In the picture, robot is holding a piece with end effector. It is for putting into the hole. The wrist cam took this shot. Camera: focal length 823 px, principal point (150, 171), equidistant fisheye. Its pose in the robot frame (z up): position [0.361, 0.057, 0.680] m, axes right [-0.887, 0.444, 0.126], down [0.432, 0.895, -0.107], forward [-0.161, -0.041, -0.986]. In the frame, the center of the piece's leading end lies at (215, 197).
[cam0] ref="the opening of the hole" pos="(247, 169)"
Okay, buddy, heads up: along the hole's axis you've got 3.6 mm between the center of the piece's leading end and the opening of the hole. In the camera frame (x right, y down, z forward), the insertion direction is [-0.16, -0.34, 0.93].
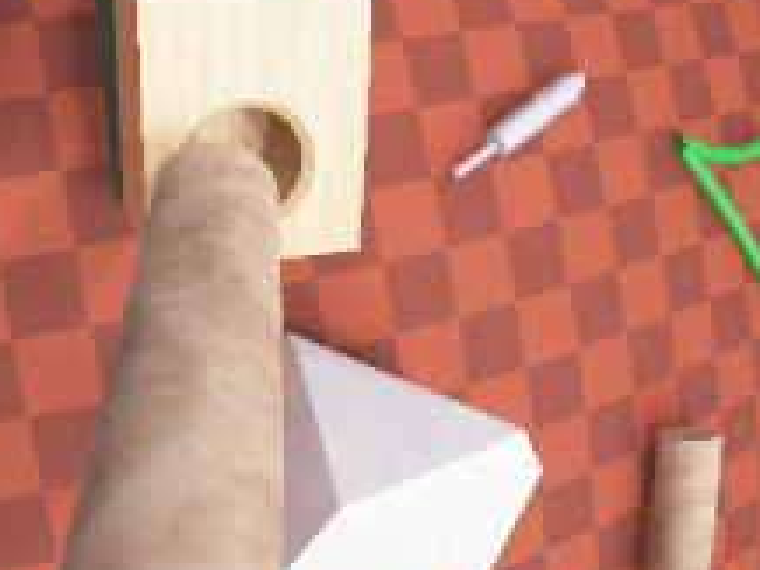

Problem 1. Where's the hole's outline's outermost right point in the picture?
(305, 166)
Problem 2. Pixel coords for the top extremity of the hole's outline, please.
(249, 110)
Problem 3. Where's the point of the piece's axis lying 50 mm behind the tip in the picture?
(196, 371)
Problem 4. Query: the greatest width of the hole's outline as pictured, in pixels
123 px
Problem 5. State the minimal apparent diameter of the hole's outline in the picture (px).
110 px
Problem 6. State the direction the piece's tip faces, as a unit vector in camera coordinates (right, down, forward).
[0.12, -0.45, 0.88]
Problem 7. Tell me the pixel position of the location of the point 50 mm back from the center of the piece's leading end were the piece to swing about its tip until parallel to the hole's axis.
(299, 334)
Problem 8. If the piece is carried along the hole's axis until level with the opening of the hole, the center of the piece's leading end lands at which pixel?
(211, 190)
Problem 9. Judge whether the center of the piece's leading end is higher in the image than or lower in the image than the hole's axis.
Lower
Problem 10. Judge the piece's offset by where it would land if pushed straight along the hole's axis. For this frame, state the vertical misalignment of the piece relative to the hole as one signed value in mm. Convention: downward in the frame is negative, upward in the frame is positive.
-4.0 mm
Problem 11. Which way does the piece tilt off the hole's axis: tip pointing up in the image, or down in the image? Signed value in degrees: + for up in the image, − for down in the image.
6.7
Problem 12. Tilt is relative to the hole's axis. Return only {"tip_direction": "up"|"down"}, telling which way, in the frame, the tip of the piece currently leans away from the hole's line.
{"tip_direction": "up"}
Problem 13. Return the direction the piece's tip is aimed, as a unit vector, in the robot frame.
[-0.44, -0.39, -0.81]
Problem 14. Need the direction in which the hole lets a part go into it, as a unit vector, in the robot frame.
[-0.16, -0.41, -0.90]
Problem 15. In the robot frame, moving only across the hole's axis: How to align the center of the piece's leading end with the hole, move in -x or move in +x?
-x
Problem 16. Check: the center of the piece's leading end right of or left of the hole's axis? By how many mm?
Left, 7.1 mm
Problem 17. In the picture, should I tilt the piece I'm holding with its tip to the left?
Yes
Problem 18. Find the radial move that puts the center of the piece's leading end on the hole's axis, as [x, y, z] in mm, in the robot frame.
[-7.9, -0.6, 1.7]
